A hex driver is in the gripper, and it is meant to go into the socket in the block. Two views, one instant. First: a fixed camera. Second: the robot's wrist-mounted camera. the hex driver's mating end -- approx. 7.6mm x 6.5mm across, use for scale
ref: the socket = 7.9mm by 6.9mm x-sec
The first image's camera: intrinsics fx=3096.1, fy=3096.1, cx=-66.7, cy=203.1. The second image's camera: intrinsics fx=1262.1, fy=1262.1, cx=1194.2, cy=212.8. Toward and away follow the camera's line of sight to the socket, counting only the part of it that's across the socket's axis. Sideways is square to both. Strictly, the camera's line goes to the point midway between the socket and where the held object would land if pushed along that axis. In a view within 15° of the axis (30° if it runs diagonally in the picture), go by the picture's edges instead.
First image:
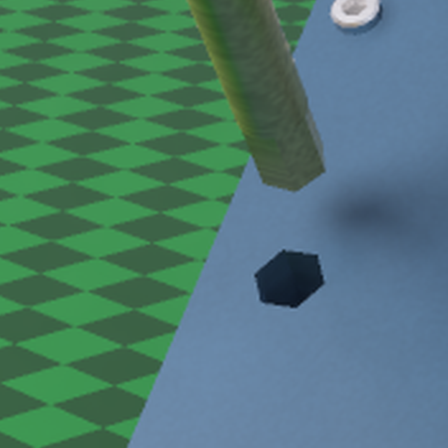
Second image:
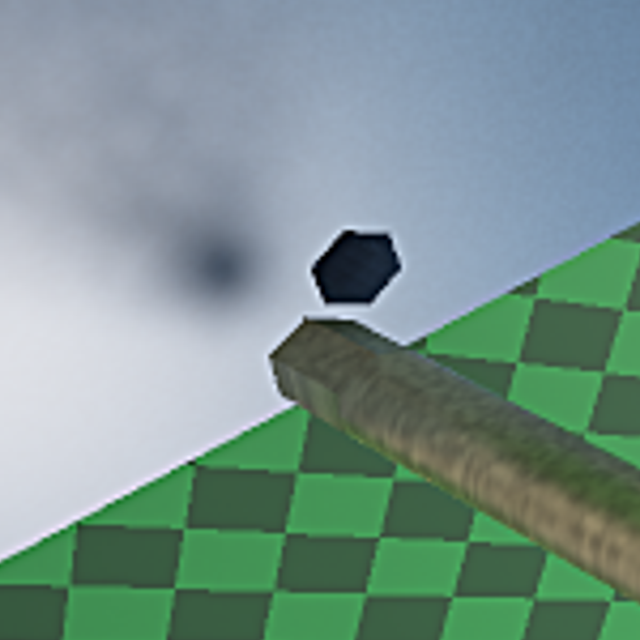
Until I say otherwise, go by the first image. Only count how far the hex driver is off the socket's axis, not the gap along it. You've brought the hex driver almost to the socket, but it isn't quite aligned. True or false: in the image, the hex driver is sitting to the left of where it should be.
False

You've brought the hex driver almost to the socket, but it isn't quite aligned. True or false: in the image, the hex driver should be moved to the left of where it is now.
True

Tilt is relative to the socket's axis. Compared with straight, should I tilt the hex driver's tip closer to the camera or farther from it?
Closer to the camera.

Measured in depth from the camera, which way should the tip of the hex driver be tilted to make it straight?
Toward the camera

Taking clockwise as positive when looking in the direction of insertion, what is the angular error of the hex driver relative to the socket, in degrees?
6°

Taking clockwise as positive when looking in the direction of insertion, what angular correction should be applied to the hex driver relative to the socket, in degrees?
-6°

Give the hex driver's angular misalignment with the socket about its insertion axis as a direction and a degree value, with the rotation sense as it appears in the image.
clockwise 6 deg

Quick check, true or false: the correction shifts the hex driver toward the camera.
True
